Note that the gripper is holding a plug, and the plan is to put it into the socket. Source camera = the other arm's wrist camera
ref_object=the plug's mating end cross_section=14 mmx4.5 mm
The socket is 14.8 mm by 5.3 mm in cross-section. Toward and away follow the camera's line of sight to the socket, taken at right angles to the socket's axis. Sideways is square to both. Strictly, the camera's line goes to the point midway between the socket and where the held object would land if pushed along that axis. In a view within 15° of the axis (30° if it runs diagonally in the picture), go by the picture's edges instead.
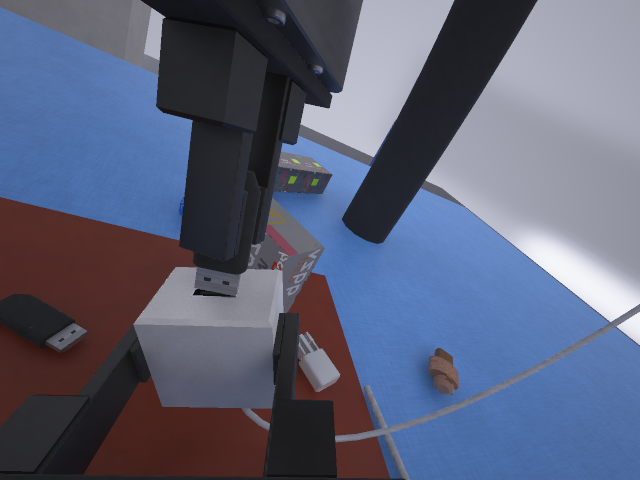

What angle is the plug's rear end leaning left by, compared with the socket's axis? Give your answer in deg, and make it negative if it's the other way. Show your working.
Leading end at (217, 289)
10 mm back along its center line: (221, 263)
If it were straight, that would be at (213, 265)
The difference has a component of 8.1 px right
At about 3.18 px/mm, that's 8.1 / 3.18 = 2.5 mm
Its rear end leans asin(2.5 / 10) = 14° that way, so its leading end points left
Answer: -14
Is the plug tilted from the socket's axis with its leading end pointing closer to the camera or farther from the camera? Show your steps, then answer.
Leading end at (217, 289)
10 mm back along its center line: (221, 263)
If it were straight, that would be at (213, 265)
The difference has a component of 2.1 px farther from the camera
At about 1.62 px/mm, that's 2.1 / 1.62 = 1.3 mm
Its rear end leans asin(1.3 / 10) = 7° that way, so its leading end points closer to the camera
Answer: closer
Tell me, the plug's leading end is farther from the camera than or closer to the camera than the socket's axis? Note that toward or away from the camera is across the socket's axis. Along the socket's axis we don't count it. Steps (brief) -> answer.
Leading end at (217, 289), socket at (216, 291)
Gap along the axis ≈ 2.4 mm
Pushed straight in, it lands at (217, 295)
Its miss has a component of 4.1 px closer to the camera
Scale that way ≈ 1.75 px/mm
Offset = 4.1 / 1.75 = 2.3 mm
Answer: closer
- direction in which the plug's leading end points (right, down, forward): [-0.23, 0.94, 0.27]
